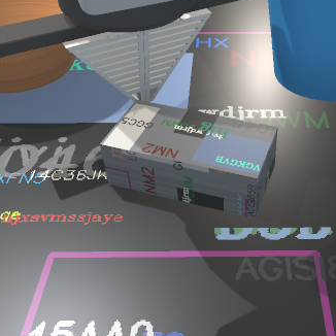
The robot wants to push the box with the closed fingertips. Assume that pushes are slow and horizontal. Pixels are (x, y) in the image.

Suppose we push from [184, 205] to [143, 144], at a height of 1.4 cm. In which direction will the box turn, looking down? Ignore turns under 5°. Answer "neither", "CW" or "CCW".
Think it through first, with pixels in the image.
In the image, it goes mostly up.
The center of mass is at [192, 155].
The push's line passes left of the center of mass.
Pushing up, left of the center of mass, turns it clockwise.
Answer: CW
